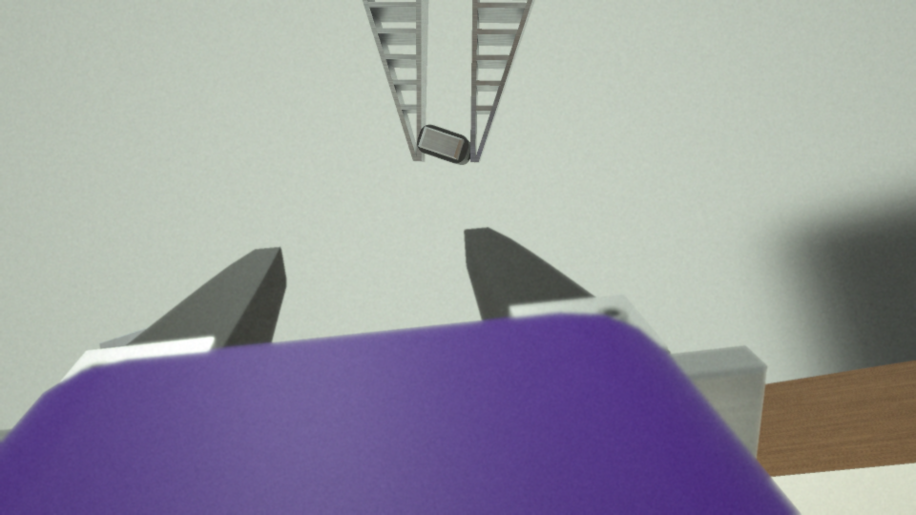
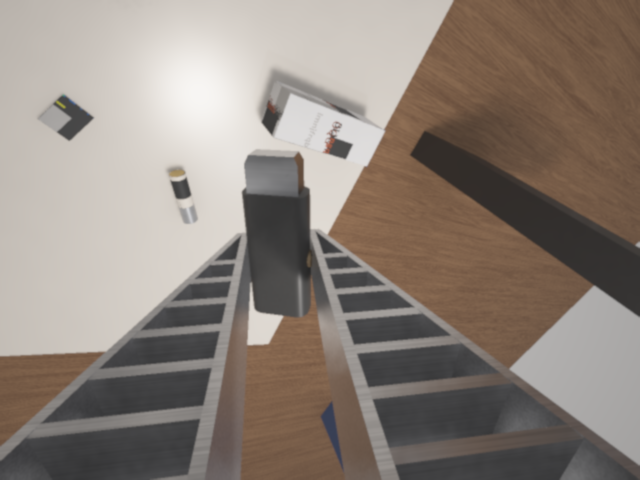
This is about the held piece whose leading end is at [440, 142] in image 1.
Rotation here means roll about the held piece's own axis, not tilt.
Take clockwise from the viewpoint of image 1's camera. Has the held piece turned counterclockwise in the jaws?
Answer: no
